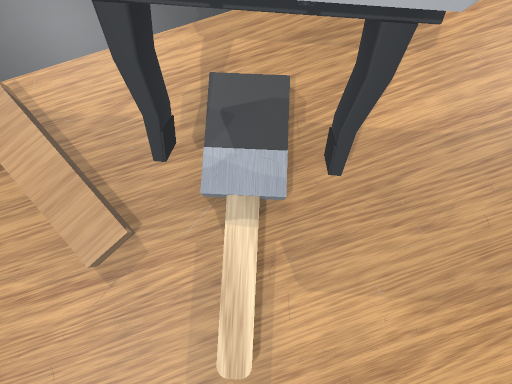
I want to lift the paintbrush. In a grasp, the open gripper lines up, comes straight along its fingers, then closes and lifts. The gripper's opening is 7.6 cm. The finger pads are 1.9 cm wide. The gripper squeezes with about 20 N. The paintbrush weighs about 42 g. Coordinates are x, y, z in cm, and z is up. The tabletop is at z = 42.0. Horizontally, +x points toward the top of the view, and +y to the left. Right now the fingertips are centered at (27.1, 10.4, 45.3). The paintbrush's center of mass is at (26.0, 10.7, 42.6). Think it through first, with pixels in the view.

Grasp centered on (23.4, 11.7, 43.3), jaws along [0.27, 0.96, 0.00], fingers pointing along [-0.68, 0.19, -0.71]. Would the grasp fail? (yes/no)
Open fingertips: (157, 217) and (294, 256)
Their height above the table: 1.3 cm
Way in: clear.
The fingers overlap it by 0.8 cm from their tips.
Width at the pads: 1.9 cm
Once gripped, the pads press on it about 10° from head-on.
Weight: about 42 g
Center of mass: (244, 189)
The pads can hold that.
Answer: no
